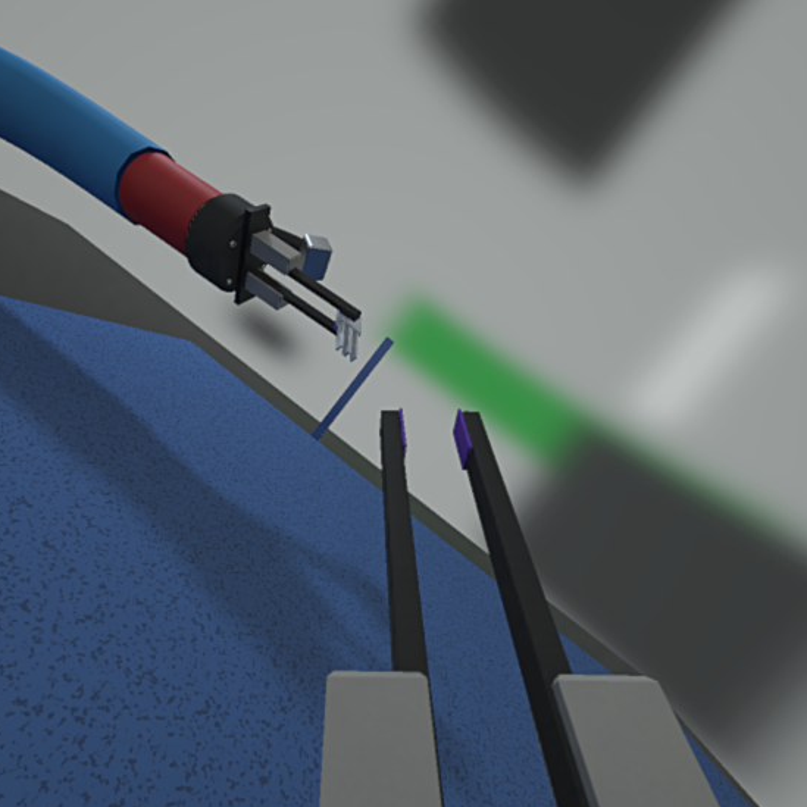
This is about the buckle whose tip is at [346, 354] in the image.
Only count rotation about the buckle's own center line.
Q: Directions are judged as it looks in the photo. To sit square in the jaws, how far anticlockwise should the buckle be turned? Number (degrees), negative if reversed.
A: +27
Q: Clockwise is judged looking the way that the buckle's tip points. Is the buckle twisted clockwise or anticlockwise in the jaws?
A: anticlockwise
